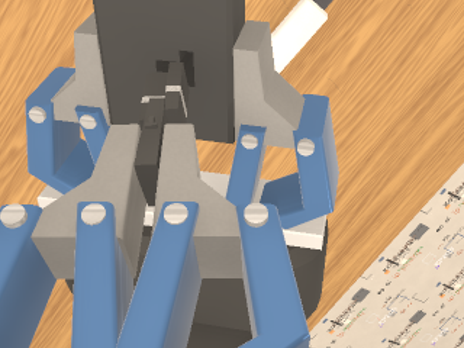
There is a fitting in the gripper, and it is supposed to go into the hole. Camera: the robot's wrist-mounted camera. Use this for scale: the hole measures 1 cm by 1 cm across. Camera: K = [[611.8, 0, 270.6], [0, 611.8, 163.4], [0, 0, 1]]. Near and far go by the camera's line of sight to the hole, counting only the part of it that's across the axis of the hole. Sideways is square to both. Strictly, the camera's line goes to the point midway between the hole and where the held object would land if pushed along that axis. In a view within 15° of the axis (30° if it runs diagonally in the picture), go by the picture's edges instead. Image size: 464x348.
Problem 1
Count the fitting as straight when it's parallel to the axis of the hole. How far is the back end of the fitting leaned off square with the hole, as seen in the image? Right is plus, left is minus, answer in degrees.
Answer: 18°

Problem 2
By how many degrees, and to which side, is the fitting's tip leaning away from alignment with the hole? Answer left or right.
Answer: 18 degrees, left

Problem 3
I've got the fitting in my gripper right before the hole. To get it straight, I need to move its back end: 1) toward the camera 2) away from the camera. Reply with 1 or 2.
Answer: 1

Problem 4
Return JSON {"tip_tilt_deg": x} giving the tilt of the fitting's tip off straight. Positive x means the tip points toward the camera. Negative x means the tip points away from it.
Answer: {"tip_tilt_deg": 9}

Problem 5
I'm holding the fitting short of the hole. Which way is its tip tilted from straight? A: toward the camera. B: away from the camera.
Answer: A

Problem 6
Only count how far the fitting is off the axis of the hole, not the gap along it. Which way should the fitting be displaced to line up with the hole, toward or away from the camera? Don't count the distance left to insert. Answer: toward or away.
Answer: toward

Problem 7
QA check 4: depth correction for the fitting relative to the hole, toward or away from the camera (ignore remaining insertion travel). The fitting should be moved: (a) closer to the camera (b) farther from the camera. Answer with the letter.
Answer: a
